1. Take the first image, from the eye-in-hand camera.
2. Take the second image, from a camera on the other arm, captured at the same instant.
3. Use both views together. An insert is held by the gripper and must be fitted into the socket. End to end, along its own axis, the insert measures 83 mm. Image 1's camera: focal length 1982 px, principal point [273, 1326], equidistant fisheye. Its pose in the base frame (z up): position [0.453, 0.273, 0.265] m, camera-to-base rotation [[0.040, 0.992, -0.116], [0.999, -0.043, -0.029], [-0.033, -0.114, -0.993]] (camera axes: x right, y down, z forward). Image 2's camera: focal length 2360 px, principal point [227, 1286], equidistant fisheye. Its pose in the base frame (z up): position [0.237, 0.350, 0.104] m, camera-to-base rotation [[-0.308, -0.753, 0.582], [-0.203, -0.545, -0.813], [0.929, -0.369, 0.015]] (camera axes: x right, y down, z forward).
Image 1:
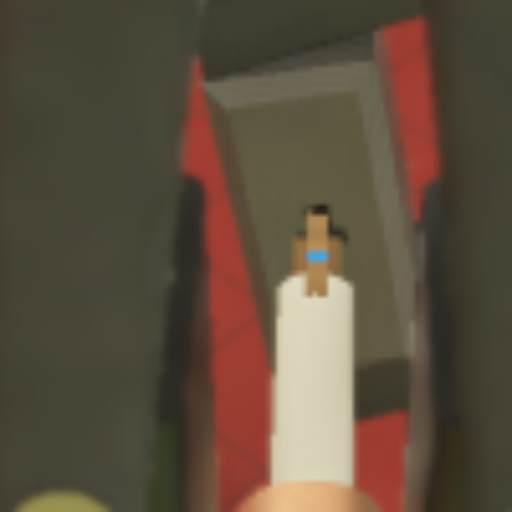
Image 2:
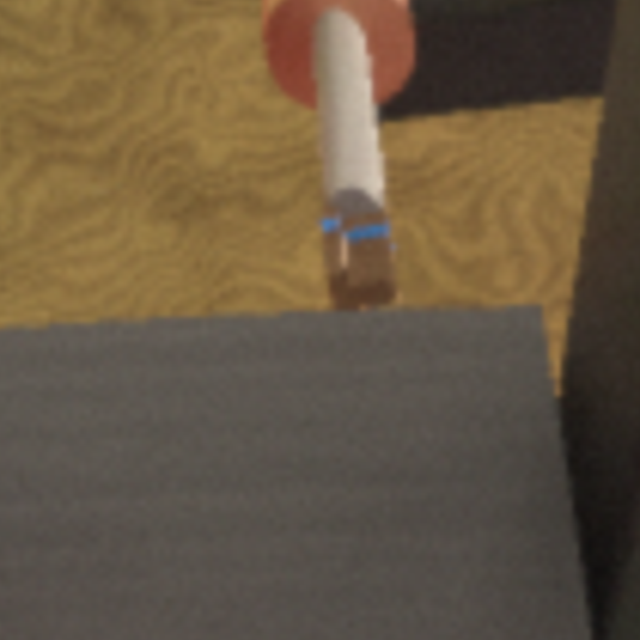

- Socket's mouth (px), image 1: [320, 225]
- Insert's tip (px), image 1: [317, 231]
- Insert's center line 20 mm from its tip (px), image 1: [314, 378]
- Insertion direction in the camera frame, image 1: [0.00, -0.90, 0.44]
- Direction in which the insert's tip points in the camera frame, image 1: [0.03, -0.91, 0.41]
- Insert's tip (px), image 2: [364, 296]
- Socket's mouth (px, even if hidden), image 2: [257, 407]
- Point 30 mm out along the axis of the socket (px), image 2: [263, 156]
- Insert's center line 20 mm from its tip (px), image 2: [350, 149]
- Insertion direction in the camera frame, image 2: [-0.02, 0.82, -0.58]
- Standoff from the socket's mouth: 10 mm
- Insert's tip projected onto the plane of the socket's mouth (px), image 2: [368, 393]
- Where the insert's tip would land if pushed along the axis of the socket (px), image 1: [315, 168]
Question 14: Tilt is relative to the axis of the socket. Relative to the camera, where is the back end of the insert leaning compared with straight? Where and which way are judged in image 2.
Away from the camera
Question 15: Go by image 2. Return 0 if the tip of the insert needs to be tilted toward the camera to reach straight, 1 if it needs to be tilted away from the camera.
1
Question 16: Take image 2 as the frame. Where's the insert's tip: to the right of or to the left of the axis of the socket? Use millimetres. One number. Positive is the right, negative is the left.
6
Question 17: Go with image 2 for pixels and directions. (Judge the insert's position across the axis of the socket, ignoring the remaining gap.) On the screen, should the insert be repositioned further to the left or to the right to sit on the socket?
It should be repositioned further to the left.
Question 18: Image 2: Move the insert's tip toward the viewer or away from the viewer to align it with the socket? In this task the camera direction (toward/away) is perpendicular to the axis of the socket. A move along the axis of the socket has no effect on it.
Away
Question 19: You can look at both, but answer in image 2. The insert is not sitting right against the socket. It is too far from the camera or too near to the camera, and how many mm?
Too near to the camera, by 1 mm.
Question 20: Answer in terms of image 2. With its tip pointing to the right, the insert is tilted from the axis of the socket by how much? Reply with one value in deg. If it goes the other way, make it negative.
1
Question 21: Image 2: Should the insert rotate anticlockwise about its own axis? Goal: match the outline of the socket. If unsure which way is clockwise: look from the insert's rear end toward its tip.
Yes
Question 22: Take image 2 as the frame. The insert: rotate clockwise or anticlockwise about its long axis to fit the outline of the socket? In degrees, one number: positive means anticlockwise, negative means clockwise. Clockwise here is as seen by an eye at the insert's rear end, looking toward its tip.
10
